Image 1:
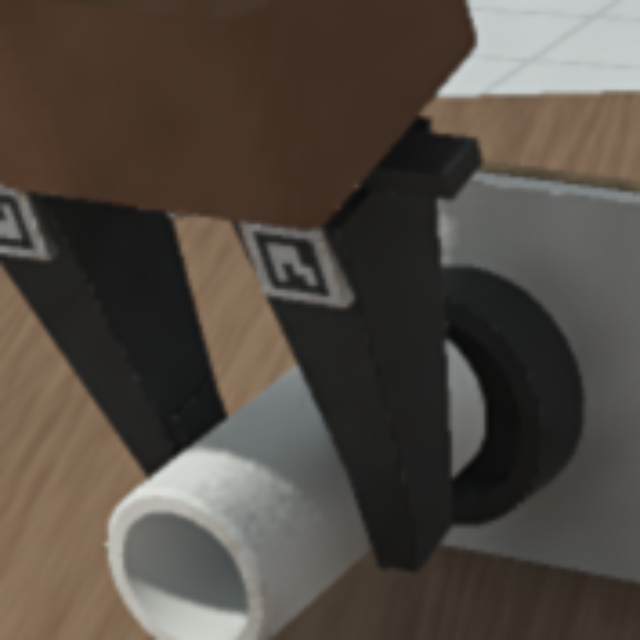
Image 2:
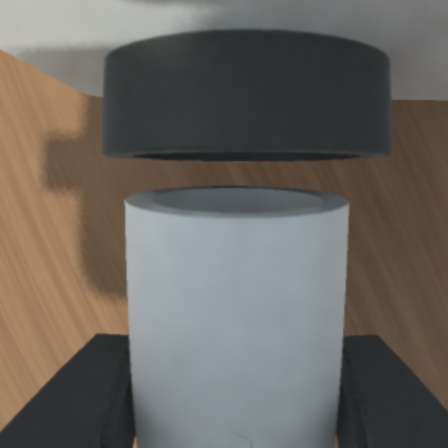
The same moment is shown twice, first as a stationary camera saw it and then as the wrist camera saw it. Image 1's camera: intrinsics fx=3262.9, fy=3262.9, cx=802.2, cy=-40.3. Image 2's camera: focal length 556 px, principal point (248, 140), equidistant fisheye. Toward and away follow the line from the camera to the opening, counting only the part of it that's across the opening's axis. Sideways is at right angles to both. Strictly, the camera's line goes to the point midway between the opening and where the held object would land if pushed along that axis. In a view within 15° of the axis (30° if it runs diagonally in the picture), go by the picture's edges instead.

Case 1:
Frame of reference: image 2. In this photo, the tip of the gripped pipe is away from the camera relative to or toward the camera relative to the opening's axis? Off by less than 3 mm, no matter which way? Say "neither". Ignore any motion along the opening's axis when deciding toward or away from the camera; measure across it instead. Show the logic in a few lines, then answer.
Image 2: leading end at (236, 198), opening at (247, 157)
Image 1: leading end at (407, 394), opening at (436, 410)
Let g be the gap along the axis, d the offset away from image 2's camera, and s the offset to the right in image 2
s ≈ -1.7 mm
In image 2 it looks 6.7 mm out along the axis: 1.0 g + 0.04 d = 6.7
In image 1 it looks -5.8 mm across the axis (down is positive): 0.8 d + 0.6 s = -5.8
Solving: g = 6.9 mm, d = -6.0 mm
So: toward
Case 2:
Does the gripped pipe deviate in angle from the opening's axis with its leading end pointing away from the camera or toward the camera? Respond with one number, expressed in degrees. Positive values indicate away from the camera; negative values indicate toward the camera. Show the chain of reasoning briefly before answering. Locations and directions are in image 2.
If it were straight, the gripped pipe would be seen about 92° from end-on
It's seen about 98° from end-on
Its back end leans 98 - 92 = 6° away from the camera, so its leading end points toward the camera
So: -6
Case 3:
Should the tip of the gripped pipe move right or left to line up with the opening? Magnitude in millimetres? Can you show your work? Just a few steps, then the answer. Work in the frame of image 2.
Leading end at (236, 198), opening at (247, 157)
Gap along the axis ≈ 6.9 mm
Pushed straight in, it lands at (236, 155)
Its miss has a component of 10.2 px left
Scale that way ≈ 6.0 px/mm
Offset = 10.2 / 6.0 = 1.7 mm
So: 1.7 mm right
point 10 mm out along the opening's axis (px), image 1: (407, 429)
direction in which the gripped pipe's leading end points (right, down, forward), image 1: [0.45, -0.35, 0.82]
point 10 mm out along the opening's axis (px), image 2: (247, 215)
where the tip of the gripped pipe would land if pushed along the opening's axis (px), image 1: (427, 381)
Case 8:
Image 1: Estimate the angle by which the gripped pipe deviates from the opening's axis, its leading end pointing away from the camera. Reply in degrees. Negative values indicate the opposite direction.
-4
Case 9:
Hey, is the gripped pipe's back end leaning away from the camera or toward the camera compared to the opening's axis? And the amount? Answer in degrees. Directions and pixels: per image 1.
4° away
